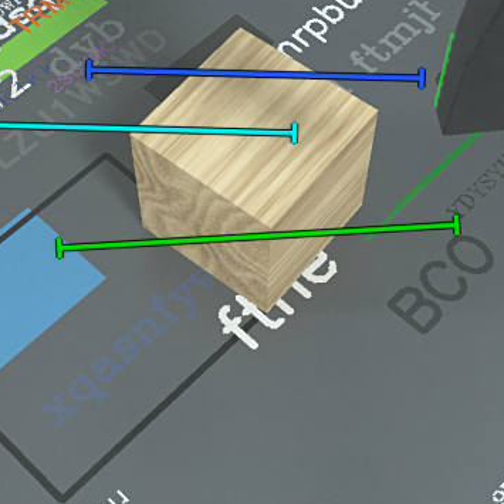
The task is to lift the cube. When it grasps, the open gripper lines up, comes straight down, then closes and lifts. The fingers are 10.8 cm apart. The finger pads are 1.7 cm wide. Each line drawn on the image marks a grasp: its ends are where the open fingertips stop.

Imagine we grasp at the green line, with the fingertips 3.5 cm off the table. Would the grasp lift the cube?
No
